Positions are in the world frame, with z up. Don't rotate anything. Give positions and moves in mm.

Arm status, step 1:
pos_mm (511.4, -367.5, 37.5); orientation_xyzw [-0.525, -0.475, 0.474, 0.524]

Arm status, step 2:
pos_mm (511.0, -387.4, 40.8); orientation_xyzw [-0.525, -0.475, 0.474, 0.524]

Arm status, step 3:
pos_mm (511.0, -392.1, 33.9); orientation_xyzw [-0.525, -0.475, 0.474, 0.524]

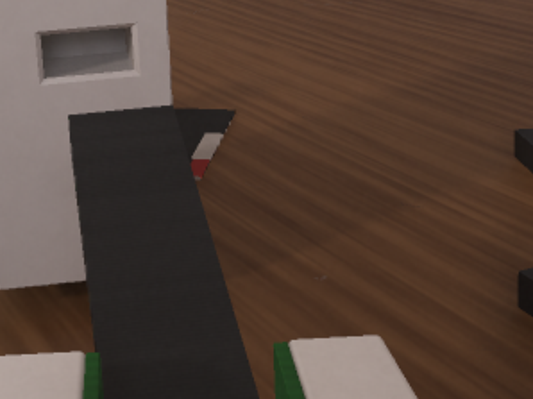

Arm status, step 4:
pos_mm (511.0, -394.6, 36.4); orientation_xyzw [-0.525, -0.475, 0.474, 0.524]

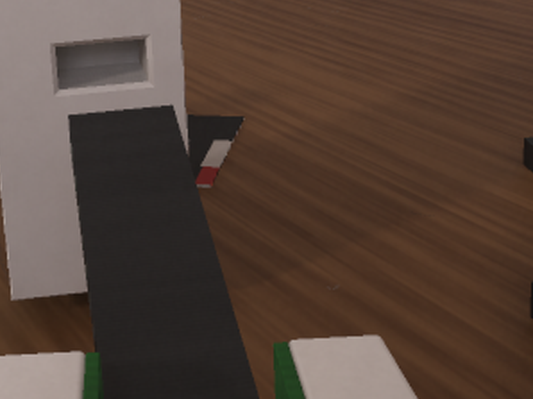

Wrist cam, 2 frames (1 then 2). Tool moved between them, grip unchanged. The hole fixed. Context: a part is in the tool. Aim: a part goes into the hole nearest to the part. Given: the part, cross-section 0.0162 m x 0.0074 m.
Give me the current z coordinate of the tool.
36.4
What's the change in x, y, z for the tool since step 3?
(0.0, -2.5, 2.5)
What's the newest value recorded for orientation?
[-0.525, -0.475, 0.474, 0.524]
